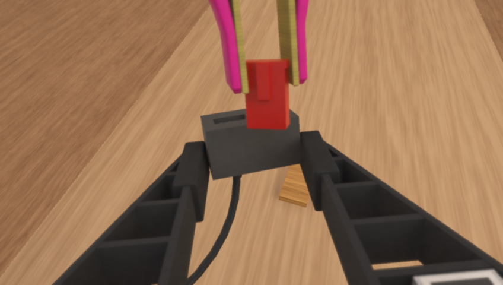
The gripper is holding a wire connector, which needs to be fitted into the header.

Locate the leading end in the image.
(268, 126)
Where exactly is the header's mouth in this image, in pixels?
(229, 118)
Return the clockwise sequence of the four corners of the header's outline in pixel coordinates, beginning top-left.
(212, 119), (244, 114), (247, 118), (214, 124)
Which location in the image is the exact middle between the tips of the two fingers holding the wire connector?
(266, 86)
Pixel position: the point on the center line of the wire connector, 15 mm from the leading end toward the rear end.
(266, 81)
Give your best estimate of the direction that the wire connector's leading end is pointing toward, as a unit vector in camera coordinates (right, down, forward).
[0.06, 0.94, 0.33]
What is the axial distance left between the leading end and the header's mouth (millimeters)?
5
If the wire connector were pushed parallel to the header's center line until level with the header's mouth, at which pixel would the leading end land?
(269, 139)
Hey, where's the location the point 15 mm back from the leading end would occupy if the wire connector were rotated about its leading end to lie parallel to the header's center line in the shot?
(264, 82)
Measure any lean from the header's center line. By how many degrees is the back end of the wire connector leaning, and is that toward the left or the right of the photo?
3°, toward the right.
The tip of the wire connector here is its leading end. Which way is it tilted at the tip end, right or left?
left
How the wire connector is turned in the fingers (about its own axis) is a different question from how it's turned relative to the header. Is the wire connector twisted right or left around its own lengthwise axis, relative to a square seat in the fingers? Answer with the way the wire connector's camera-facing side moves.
Left
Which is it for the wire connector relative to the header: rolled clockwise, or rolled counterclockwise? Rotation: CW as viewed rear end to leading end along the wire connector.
Clockwise
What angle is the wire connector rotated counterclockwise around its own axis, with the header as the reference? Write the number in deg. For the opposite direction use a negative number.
-28
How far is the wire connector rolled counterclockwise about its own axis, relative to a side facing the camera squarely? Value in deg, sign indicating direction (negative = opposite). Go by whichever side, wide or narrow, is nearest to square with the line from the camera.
-14
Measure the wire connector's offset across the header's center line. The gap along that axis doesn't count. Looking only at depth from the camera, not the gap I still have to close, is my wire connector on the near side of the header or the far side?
It's on the near side.
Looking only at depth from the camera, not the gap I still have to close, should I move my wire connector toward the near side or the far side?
Toward the far side.
